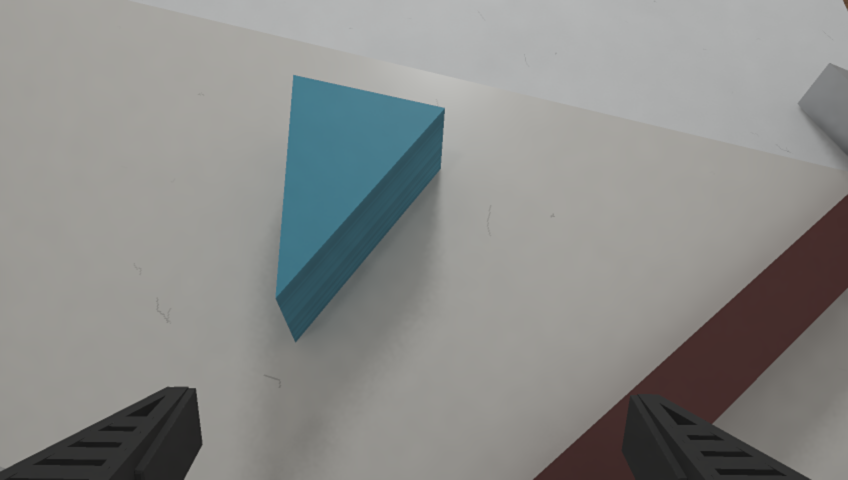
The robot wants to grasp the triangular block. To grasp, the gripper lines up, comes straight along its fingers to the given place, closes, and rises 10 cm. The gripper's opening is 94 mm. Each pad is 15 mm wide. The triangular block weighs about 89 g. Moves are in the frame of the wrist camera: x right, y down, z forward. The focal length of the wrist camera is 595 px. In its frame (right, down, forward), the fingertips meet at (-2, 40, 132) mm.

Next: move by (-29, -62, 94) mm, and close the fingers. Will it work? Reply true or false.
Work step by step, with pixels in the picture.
Open fingertips: (216, 177) and (465, 182)
Their height above the table: 19 mm
Way in: clear.
The fingers overlap it by 37 mm from their tips.
Width at the pads: 43 mm
Once gripped, the pads press on it about 20° from head-on.
Weight: about 89 g
Center of mass: (346, 181)
The pads can hold that.
Answer: true
